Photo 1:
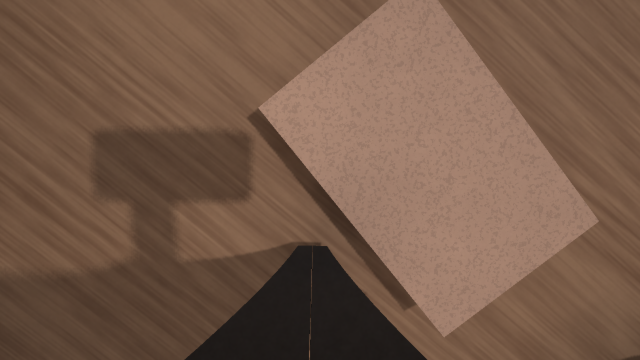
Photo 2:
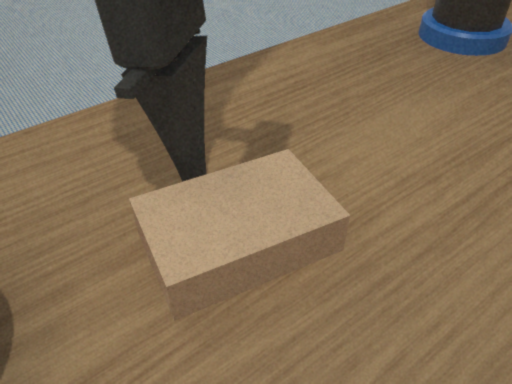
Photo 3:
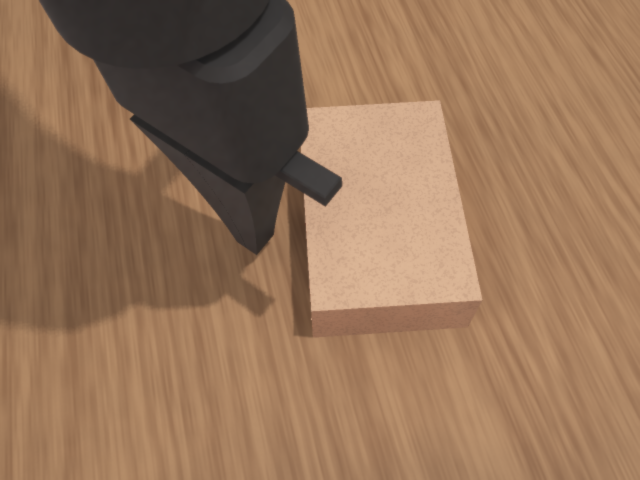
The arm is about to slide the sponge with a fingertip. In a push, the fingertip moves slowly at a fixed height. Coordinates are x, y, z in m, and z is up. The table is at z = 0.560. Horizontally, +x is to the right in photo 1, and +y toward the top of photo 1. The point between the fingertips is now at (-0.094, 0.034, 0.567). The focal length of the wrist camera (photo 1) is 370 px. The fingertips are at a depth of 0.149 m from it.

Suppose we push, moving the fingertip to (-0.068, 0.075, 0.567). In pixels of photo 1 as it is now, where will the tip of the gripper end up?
(379, 156)

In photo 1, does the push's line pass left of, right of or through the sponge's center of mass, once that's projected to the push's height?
Left of it

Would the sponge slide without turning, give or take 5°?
No
